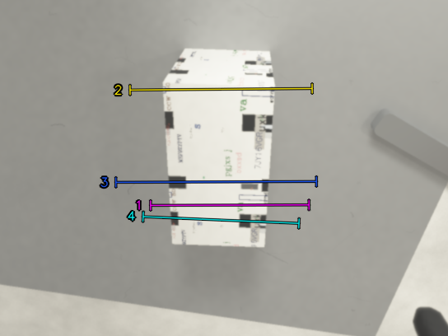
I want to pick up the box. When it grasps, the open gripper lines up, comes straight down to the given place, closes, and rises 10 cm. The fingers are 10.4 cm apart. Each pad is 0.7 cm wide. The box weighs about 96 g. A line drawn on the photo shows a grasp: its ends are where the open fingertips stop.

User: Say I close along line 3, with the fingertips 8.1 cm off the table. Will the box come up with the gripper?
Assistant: No
